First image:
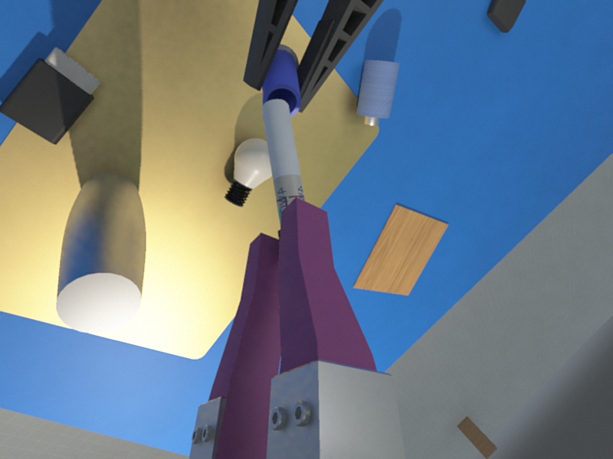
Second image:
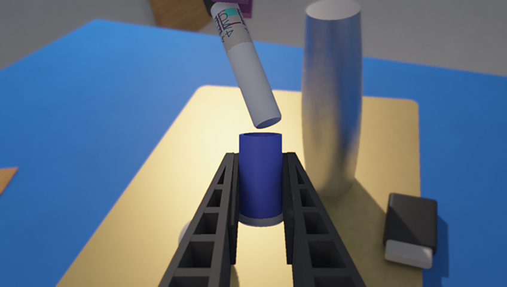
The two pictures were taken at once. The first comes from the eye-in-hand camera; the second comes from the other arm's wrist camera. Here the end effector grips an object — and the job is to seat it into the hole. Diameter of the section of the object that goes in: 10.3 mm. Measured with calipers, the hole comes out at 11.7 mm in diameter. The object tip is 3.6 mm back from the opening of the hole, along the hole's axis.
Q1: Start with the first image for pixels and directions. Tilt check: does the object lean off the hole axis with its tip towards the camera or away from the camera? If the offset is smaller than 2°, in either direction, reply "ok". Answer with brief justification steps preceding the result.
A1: If it were straight, the object would be seen about 32° from end-on
It's seen about 62° from end-on
Its tail end leans 62 - 32 = 30° away from the camera, so its tip points towards the camera
Final answer: towards
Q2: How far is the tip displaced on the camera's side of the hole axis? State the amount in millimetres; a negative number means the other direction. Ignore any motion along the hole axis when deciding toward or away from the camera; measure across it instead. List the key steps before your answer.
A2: The first image: tip at (274, 105), hole at (281, 102)
The second image: tip at (268, 123), hole at (260, 134)
Let g be the gap along the axis, d the offset away from the first image's camera, and s the offset to the right in the first image
s ≈ -2.8 mm
In the first image it looks 1.0 mm out along the axis: 0.53 g + 0.85 d + 0.02 s = 1.0
In the second image it looks 3.6 mm out along the axis: 0.99 g + 0.1 d - 0.06 s = 3.6
Solving: g = 3.6 mm, d = -1.0 mm
Final answer: 1.0
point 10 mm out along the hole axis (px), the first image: (283, 117)
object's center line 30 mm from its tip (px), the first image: (287, 181)
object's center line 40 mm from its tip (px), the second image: (230, 24)
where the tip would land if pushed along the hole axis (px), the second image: (268, 133)
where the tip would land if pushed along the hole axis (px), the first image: (274, 100)
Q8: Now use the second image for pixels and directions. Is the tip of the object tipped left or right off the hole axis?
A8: right
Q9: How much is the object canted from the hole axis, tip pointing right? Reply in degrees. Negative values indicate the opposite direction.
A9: 20
